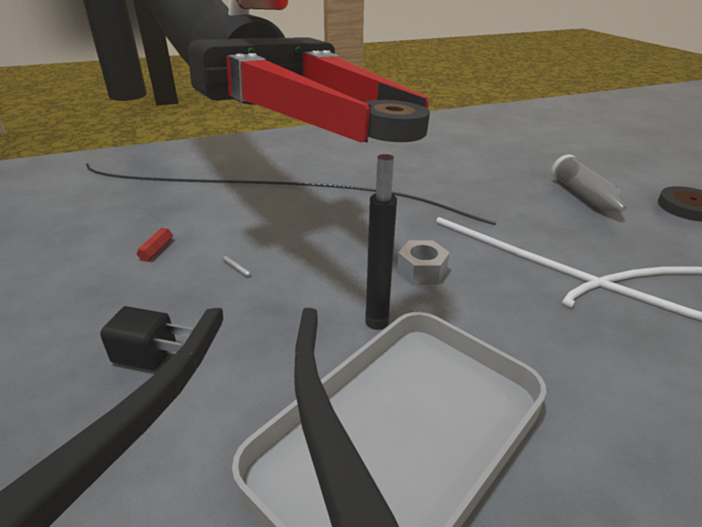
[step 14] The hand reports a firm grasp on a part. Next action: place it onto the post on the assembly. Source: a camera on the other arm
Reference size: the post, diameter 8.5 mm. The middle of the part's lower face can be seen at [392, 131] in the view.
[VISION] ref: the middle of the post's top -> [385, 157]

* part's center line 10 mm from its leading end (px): [394, 111]
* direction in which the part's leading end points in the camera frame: [-0.06, 0.85, 0.52]
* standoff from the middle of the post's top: 13.1 mm
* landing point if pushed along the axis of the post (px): [390, 156]
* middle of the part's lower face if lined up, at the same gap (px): [387, 132]
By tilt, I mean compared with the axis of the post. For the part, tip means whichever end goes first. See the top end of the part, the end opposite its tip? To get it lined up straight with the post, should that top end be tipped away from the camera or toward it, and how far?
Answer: Toward the camera, 3 degrees.
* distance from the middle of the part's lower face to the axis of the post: 2.7 mm
